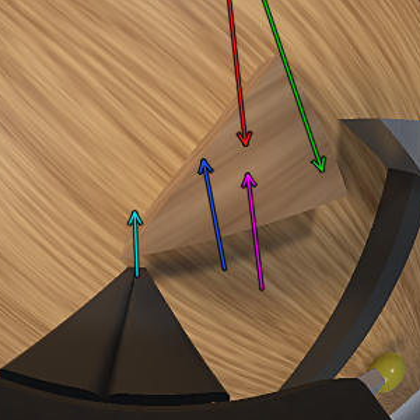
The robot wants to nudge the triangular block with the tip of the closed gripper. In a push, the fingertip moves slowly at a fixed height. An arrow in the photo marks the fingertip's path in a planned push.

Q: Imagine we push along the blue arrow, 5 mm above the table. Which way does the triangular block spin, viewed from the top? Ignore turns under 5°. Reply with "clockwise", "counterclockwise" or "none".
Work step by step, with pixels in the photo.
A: The push goes from (224, 269) to (203, 160).
In the photo, it goes mostly up.
The center of mass is at (251, 166). Projected to the push's height, it's at (245, 164).
The push's line passes left of the center of mass.
Pushing up, left of the center of mass, turns it clockwise.
Answer: clockwise
